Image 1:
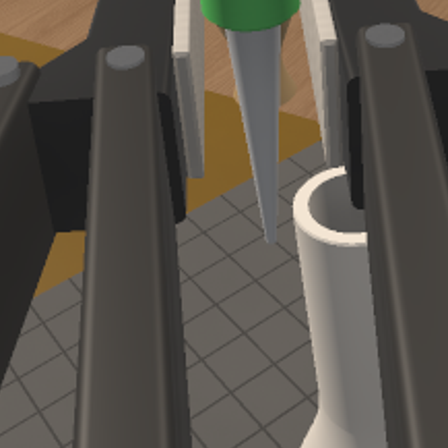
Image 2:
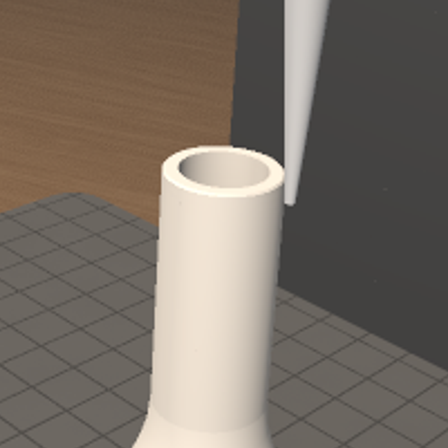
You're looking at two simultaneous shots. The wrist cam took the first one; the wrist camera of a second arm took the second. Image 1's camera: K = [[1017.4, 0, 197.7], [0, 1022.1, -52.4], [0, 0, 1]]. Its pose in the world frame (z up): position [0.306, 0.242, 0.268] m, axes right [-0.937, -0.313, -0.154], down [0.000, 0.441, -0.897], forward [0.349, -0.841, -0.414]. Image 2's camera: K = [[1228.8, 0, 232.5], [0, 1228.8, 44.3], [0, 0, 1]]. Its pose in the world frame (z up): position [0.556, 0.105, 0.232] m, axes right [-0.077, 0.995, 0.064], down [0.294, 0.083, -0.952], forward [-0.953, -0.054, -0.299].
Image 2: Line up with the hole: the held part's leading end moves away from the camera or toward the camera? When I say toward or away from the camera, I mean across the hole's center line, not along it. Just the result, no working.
away

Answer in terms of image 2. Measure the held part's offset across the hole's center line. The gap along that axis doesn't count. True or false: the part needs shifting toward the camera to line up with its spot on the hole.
False

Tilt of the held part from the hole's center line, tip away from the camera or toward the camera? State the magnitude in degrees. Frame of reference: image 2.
toward, 3.4 deg

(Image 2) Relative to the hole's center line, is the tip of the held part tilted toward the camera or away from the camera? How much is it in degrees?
toward, 3.4 deg

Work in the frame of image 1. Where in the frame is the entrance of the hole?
(353, 202)

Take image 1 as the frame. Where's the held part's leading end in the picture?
(271, 240)

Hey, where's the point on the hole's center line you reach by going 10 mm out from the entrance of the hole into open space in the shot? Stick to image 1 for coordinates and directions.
(348, 158)

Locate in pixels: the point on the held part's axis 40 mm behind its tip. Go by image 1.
(255, 52)

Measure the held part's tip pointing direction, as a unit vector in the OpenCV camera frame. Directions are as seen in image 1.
[0.10, 0.90, 0.43]

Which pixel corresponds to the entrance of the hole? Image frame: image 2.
(224, 169)

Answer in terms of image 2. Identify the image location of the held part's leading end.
(289, 202)

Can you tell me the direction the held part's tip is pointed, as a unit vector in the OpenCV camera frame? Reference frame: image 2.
[-0.07, 0.97, 0.24]

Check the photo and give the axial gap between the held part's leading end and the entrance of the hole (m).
0.0002 m

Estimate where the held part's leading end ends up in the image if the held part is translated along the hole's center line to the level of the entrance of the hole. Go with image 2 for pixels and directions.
(289, 203)

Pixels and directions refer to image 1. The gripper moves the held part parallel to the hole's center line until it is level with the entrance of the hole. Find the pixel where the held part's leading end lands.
(271, 241)
